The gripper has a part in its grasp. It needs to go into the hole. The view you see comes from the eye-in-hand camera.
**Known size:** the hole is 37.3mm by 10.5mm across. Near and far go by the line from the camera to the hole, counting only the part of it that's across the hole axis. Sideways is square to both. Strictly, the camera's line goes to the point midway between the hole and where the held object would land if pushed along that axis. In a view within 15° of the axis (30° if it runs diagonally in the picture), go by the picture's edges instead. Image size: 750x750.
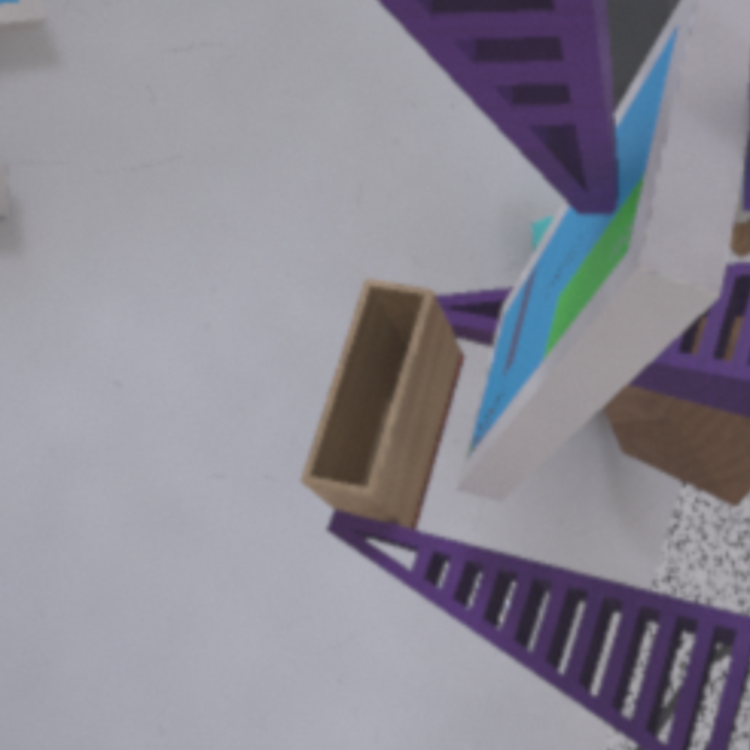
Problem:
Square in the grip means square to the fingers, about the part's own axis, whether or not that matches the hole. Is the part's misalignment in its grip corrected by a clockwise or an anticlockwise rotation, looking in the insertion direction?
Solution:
Anticlockwise
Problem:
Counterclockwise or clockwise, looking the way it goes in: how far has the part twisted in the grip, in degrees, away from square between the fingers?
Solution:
clockwise, 11 degrees
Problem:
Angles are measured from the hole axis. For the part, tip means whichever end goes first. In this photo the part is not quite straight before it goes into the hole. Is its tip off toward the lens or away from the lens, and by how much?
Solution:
Away from the lens, 14°
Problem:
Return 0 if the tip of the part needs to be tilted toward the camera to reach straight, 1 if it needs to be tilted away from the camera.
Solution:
0
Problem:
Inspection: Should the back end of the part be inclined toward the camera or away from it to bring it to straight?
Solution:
The back end should be inclined 14° away from the camera.
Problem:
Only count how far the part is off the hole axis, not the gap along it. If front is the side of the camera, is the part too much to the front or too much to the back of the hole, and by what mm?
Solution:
Too much to the front, 17 mm.
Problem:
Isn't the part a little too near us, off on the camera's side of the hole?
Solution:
Yes
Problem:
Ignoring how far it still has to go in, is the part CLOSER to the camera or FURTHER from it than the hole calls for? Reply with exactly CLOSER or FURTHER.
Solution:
CLOSER
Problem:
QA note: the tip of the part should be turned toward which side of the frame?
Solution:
Right
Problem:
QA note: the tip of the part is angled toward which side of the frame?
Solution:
Left
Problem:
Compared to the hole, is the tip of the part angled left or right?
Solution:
Left.
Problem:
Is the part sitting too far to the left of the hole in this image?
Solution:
No
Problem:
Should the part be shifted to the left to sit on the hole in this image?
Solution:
Yes
